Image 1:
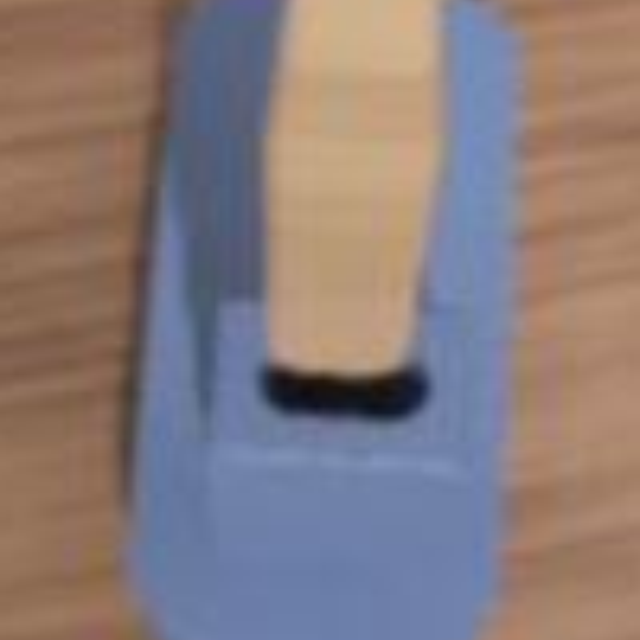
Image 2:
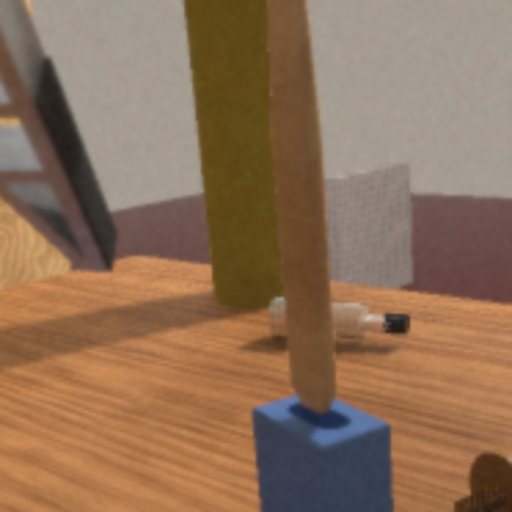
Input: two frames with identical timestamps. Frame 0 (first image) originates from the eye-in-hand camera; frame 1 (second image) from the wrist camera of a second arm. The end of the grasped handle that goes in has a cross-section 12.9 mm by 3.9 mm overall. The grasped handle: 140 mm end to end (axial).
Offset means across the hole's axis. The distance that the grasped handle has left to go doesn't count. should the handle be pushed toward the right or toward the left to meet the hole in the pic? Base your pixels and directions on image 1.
toward the right
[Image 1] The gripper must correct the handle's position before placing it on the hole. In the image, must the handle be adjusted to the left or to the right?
To the right
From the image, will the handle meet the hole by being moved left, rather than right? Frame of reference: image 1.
No
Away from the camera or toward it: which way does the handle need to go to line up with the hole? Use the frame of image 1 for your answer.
toward
